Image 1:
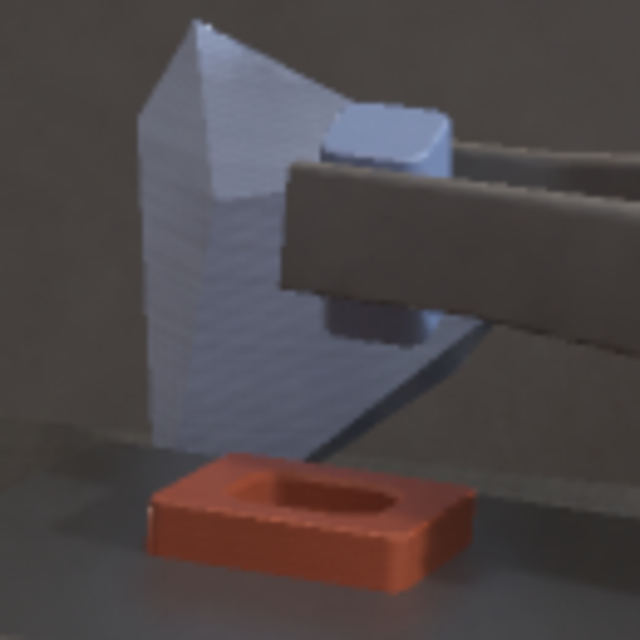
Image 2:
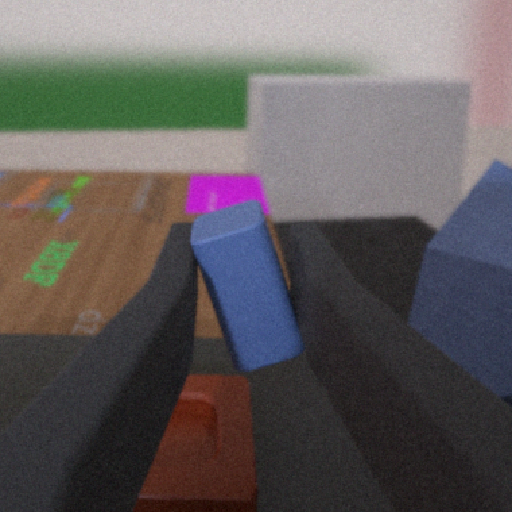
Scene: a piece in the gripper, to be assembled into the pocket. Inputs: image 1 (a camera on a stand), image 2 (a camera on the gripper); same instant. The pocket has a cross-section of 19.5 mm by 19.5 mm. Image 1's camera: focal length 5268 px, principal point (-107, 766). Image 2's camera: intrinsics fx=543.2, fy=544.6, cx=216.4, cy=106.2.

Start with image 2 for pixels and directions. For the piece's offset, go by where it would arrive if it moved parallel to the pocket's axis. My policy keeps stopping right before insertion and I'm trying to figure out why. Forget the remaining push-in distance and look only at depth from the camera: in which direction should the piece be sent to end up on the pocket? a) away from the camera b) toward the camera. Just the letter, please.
a
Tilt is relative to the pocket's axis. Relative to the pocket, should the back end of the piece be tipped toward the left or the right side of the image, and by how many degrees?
Toward the right side, 19 degrees
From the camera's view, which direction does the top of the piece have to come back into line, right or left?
Right
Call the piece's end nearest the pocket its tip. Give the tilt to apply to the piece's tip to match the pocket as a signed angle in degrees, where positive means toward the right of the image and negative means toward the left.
-19°
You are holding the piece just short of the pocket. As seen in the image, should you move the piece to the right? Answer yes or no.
No
